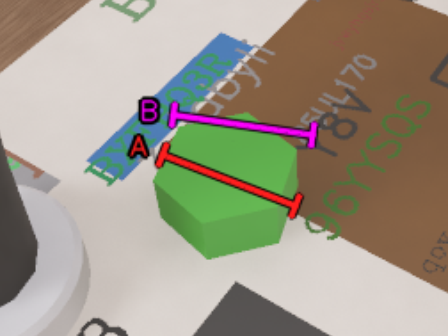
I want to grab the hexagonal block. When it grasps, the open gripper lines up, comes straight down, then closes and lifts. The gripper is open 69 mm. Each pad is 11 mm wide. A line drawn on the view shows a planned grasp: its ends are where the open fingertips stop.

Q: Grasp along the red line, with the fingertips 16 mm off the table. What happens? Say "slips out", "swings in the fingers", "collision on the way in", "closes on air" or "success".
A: success
